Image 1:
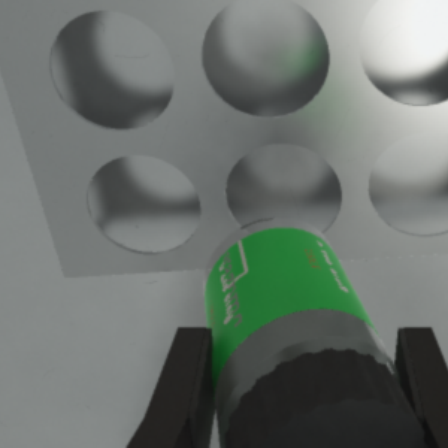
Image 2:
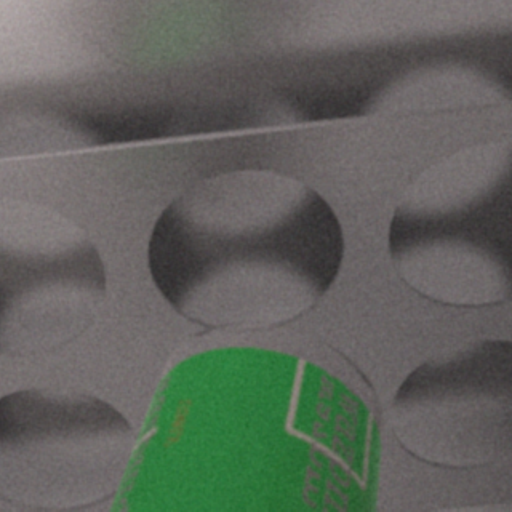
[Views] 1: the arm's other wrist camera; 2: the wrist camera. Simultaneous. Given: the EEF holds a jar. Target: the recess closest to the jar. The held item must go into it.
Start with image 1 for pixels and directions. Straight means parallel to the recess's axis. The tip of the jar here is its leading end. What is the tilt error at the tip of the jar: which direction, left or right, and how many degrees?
Left, 15°
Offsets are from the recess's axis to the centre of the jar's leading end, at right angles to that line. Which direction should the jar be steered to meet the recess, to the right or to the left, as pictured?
It should be steered to the right.
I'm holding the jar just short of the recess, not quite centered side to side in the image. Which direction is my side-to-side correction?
Rightward.
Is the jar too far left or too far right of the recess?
left
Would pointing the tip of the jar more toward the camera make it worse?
No
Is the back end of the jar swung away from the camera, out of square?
No
